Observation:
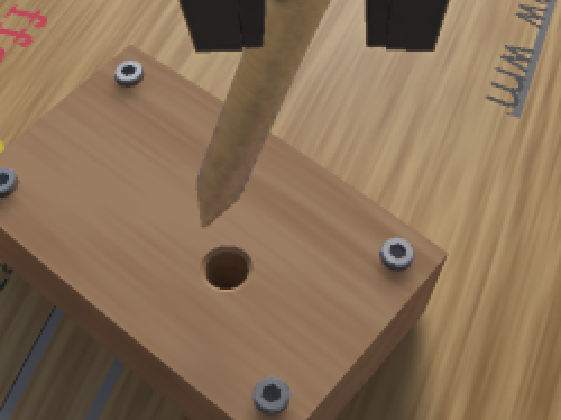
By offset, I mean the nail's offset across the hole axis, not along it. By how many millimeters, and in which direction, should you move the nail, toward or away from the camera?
1.2 mm toward the camera

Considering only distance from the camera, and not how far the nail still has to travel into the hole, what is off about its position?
It is too far from the camera

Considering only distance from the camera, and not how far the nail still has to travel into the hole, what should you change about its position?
Move it closer to the camera

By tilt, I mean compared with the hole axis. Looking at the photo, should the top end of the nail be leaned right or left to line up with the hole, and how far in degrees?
Left, 16°

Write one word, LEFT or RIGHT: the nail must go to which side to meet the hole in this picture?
RIGHT

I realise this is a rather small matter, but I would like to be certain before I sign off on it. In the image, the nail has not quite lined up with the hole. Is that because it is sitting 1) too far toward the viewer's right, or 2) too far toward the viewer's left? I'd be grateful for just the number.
2

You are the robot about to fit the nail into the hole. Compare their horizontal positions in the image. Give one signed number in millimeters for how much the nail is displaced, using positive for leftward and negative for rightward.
+2.4 mm
